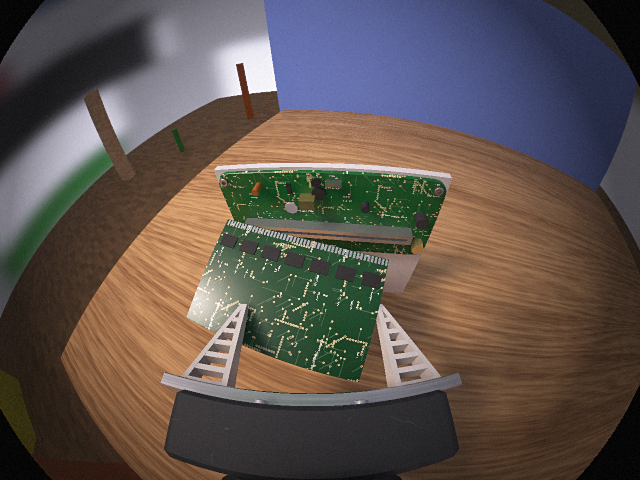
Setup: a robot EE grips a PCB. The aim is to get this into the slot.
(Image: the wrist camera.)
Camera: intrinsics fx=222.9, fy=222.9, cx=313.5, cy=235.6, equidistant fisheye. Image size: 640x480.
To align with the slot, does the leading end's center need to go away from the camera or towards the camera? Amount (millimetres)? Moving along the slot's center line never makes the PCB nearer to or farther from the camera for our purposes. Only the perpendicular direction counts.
2.8 mm away
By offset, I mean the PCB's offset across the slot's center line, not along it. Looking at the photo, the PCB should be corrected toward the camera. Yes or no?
No
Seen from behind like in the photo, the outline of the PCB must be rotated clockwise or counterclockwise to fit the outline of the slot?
counterclockwise
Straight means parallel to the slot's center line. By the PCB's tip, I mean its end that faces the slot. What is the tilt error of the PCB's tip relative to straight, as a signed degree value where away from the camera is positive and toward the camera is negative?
-17°
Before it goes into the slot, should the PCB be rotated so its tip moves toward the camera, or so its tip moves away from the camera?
It should be rotated so its tip moves away from the camera.
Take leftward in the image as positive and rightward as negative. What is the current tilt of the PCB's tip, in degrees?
-6°
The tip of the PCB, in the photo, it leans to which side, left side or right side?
right
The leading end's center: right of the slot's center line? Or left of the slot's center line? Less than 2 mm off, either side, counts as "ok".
Left
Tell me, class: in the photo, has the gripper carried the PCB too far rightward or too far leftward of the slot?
It has carried it too far leftward.
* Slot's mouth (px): (324, 234)
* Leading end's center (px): (301, 238)
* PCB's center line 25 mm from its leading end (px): (287, 280)
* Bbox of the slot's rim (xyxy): [251, 228, 403, 241]
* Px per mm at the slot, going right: 1.7
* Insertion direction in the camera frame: [0.16, -0.75, 0.65]
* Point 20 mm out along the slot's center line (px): (319, 262)
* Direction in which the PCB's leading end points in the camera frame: [0.29, -0.87, 0.39]
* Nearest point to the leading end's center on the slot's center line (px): (322, 246)
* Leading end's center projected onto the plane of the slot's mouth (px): (304, 227)
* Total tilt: 18 degrees
